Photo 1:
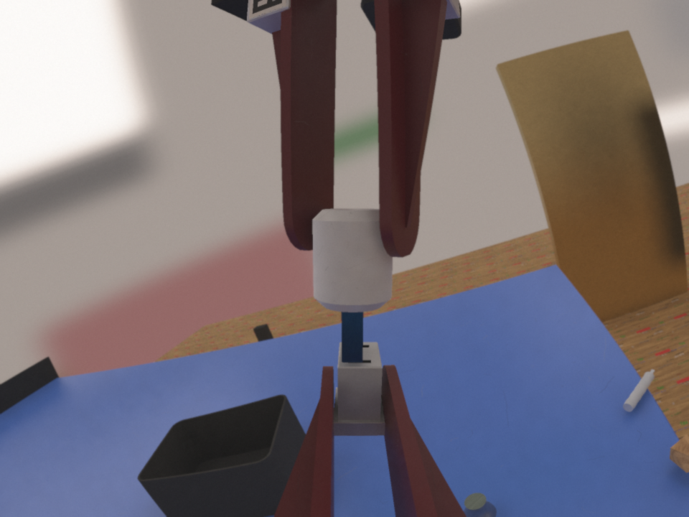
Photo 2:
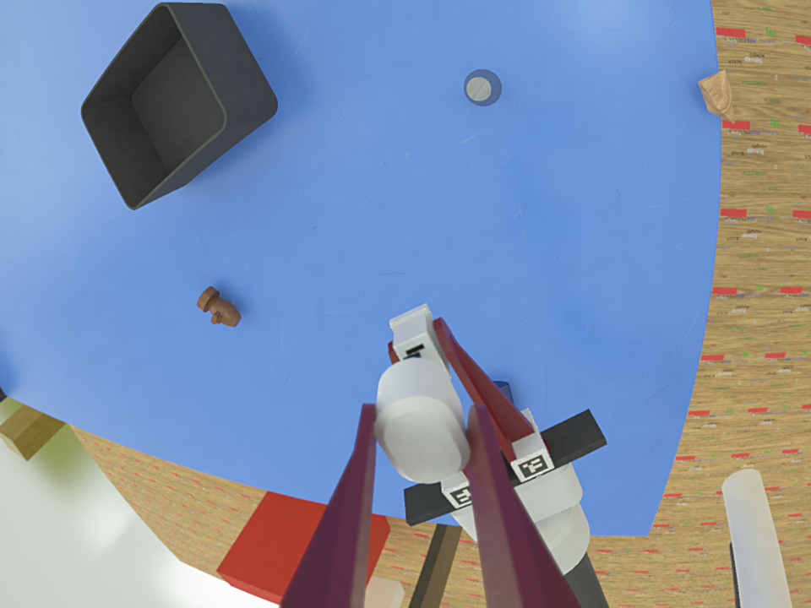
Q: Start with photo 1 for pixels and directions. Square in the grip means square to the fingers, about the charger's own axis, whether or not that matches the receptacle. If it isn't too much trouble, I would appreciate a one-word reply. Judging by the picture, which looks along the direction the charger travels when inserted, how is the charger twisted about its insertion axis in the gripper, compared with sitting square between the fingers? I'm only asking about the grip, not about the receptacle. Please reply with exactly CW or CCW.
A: CCW

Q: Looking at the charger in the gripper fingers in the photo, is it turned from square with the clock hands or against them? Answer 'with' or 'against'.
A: against

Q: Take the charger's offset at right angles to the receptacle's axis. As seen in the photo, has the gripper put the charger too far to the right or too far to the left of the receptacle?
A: It has put it too far to the left.

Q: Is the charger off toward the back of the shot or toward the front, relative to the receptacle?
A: Toward the front
